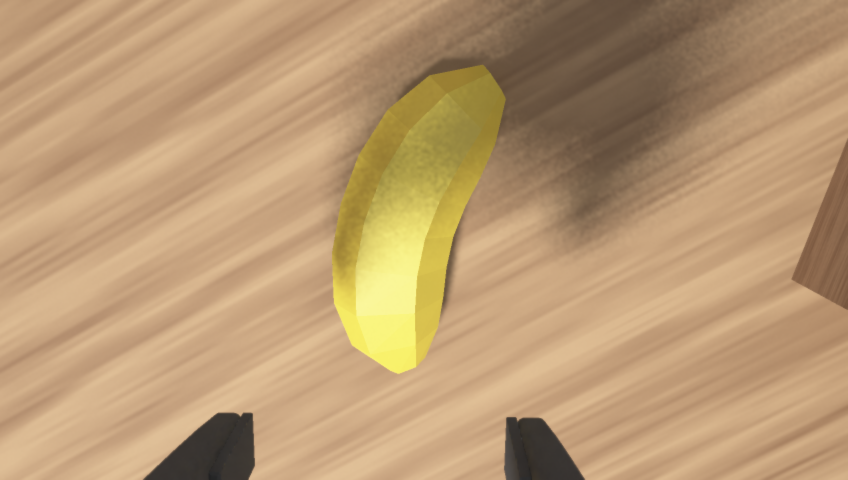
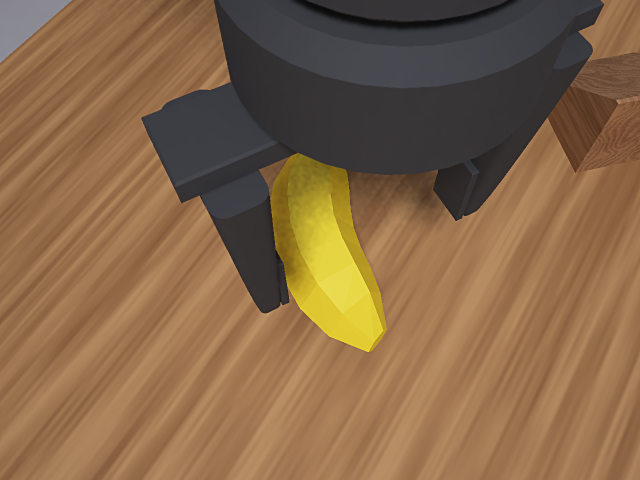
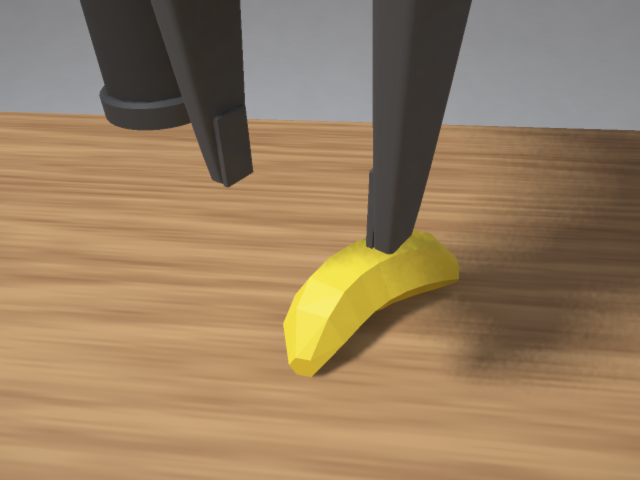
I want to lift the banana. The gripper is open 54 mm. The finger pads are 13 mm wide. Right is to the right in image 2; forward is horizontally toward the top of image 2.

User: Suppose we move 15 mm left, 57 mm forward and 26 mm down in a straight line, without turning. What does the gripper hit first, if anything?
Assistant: Nothing
